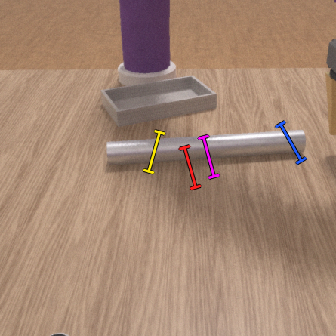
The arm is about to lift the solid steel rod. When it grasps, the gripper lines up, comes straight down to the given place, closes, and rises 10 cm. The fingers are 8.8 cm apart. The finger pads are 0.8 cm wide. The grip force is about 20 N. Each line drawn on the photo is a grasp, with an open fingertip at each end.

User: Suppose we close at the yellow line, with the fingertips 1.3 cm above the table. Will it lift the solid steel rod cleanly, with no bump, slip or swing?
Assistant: No
